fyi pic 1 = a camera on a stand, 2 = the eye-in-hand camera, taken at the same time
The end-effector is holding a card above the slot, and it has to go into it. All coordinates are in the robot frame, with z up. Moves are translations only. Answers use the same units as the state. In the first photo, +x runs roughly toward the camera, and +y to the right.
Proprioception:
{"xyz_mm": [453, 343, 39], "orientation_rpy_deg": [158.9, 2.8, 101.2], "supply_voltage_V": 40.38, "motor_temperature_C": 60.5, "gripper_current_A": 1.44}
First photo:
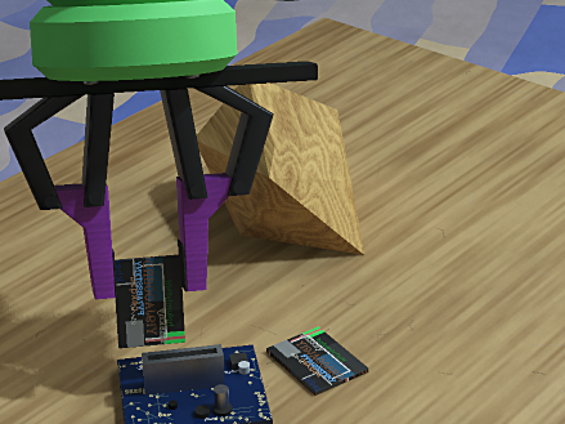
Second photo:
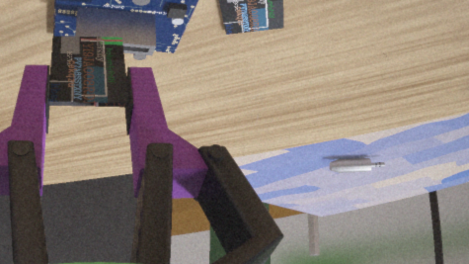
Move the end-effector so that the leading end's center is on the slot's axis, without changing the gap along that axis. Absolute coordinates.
[457, 354, 39]
